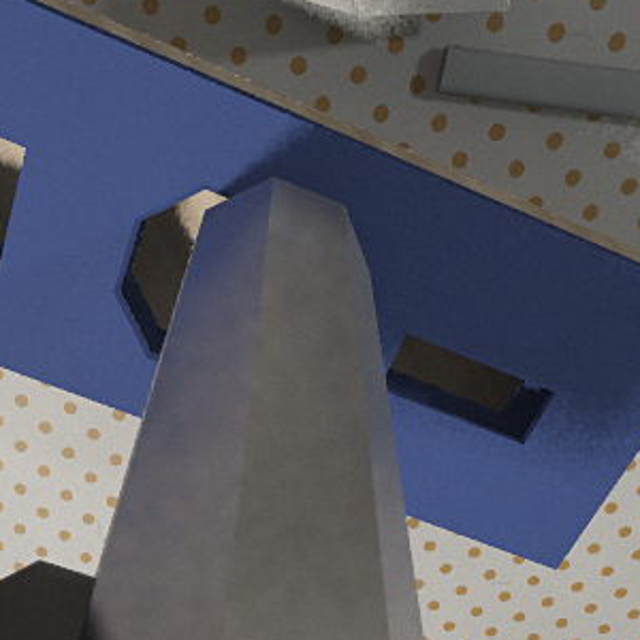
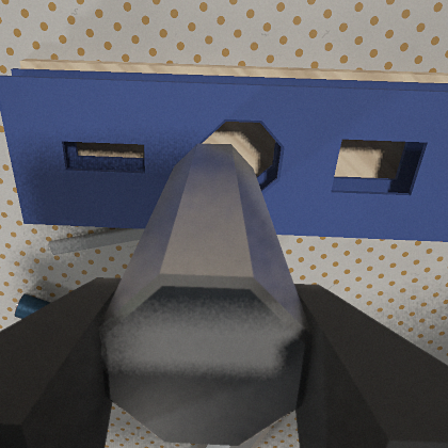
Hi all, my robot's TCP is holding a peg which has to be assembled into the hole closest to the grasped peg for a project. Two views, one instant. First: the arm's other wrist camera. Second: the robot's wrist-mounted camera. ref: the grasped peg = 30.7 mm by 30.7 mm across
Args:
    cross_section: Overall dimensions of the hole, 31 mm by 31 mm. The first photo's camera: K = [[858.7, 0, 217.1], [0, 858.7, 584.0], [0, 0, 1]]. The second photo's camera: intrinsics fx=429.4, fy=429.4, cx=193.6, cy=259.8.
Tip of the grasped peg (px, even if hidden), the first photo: (275, 273)
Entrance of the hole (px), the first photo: (209, 289)
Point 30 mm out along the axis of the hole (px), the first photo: (199, 335)
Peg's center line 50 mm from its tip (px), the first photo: (264, 410)
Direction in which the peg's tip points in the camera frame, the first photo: [0.08, -0.64, 0.76]
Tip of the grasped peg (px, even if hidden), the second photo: (213, 183)
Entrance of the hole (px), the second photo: (239, 162)
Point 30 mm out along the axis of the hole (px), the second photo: (244, 193)
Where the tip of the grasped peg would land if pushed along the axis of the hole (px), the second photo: (213, 180)
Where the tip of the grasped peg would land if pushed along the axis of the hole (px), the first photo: (275, 269)

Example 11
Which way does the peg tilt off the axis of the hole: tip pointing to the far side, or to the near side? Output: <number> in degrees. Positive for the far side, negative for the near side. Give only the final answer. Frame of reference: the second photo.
8

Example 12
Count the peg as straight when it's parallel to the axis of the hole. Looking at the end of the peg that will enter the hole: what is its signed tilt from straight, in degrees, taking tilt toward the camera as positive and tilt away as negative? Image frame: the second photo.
-8°

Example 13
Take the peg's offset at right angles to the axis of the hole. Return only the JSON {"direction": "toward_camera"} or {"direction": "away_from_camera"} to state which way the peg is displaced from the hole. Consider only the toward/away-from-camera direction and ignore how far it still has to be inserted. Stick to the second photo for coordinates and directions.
{"direction": "away_from_camera"}

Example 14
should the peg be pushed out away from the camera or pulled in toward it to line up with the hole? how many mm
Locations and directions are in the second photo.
pulled in toward the camera, 6.3 mm

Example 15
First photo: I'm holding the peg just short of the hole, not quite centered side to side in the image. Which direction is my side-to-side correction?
Leftward.

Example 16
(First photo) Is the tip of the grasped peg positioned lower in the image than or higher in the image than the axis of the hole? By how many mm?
Higher, 3.6 mm

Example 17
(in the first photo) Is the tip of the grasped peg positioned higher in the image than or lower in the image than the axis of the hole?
Higher
